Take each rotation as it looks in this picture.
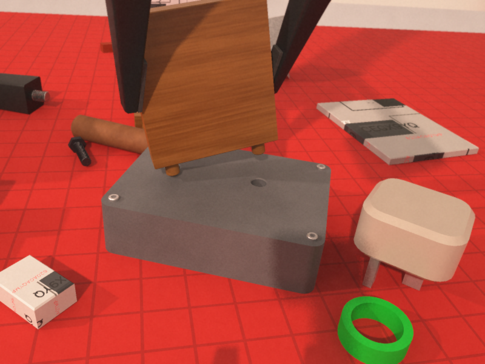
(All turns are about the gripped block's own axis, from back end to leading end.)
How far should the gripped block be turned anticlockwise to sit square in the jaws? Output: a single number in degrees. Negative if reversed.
12.9

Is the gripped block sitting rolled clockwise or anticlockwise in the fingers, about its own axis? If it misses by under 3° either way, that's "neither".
Clockwise
